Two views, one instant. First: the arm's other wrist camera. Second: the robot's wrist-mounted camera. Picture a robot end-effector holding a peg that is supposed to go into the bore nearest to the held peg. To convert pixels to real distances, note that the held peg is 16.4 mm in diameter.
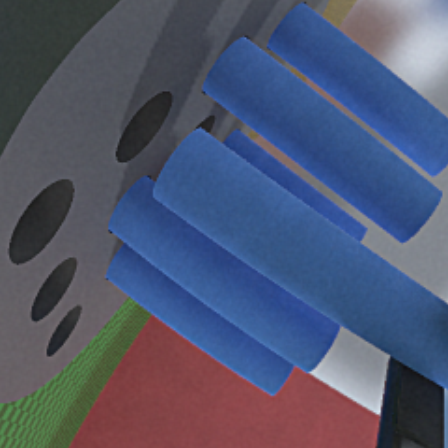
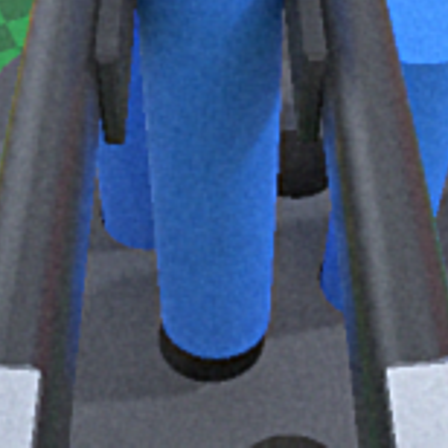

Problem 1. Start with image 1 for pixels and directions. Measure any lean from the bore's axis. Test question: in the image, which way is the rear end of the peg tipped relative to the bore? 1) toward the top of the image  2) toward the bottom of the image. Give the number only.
1
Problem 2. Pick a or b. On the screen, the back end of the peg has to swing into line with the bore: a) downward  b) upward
a
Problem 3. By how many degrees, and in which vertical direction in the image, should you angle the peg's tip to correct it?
2° up
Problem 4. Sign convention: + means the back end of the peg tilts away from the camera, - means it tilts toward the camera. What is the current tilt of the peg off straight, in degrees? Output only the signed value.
+2
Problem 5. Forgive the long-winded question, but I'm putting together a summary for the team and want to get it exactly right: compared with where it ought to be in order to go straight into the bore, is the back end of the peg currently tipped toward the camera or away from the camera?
Away
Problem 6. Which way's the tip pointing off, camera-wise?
Toward the camera.
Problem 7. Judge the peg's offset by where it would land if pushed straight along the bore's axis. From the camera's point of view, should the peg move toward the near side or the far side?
Toward the far side.
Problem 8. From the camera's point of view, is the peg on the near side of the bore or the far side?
The near side.
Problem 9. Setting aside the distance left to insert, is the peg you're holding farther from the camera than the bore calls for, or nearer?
Nearer
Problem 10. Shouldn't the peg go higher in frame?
Yes
